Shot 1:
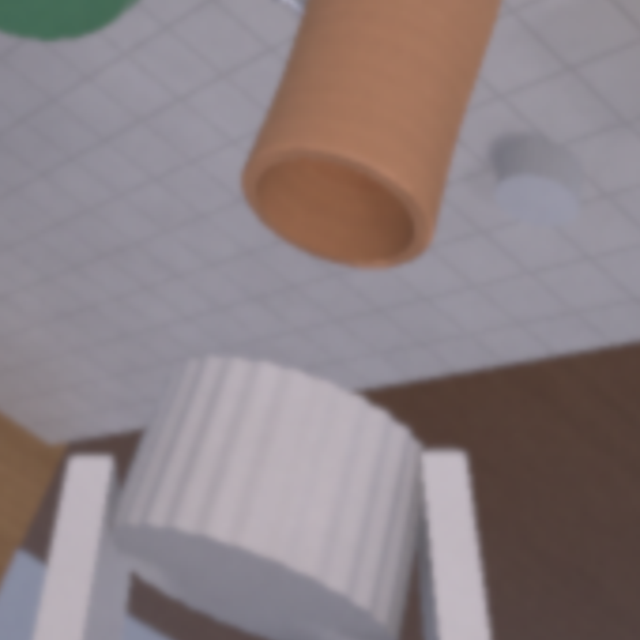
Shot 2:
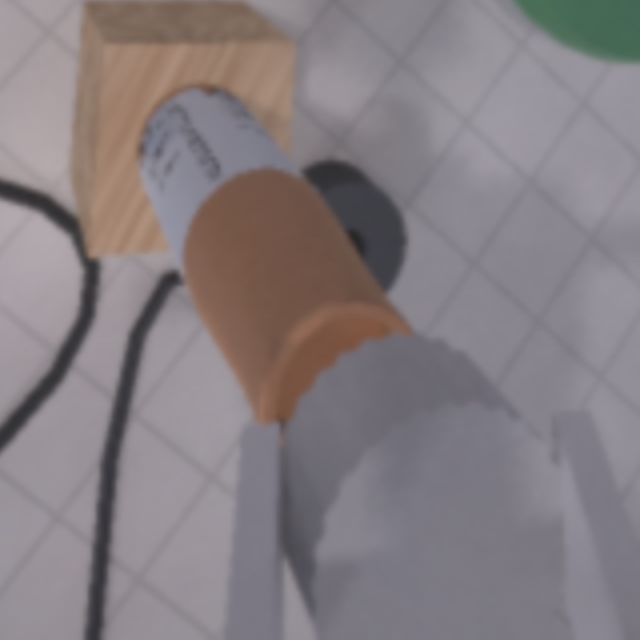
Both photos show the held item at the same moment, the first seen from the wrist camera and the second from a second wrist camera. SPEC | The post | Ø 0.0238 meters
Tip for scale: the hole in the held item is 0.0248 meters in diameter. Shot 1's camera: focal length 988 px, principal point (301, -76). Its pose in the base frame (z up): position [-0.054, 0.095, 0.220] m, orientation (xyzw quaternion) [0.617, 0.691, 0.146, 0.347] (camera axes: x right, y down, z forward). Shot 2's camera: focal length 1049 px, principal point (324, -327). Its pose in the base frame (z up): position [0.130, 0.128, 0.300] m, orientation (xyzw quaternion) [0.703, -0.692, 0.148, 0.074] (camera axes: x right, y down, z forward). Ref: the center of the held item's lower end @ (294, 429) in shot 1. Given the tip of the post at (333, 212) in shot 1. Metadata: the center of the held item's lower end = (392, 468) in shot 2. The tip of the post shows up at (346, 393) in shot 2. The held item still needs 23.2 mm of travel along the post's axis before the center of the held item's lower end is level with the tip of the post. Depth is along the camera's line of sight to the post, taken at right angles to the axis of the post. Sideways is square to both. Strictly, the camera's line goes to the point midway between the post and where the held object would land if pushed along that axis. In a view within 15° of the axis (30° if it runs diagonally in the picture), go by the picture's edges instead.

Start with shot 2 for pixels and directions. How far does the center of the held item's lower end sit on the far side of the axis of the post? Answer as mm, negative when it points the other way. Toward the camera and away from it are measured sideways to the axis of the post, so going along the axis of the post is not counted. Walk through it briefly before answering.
Shot 2: leading end at (392, 468), post at (346, 393)
Shot 1: leading end at (294, 429), post at (333, 212)
Let g be the gap along the axis, d the offset away from shot 2's camera, and s the offset to the right in shot 2
s ≈ 0.1 mm
In shot 2 it looks 8.7 mm out along the axis: 0.55 g + 0.83 d = 8.7
In shot 1 it looks 21.8 mm out along the axis: 0.85 g - 0.4 d + 0.34 s = 21.8
Solving: g = 23.3 mm, d = -4.9 mm
Answer: -4.9
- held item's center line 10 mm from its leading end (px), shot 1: (263, 533)
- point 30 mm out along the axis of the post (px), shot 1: (247, 472)
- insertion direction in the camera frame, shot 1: [0.30, -0.63, 0.72]
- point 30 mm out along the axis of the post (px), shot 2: (437, 544)
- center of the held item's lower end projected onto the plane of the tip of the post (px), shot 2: (328, 362)
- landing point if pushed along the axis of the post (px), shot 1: (353, 237)
